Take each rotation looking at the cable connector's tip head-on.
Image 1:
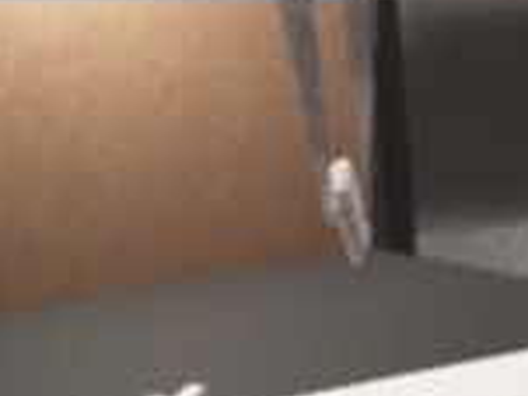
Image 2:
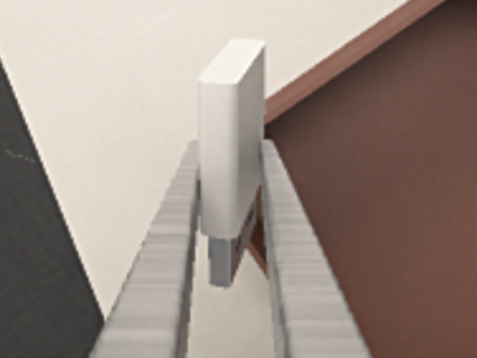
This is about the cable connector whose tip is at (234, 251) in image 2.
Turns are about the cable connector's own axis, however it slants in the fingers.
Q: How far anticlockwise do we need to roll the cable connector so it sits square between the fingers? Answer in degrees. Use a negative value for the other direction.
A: -14.2
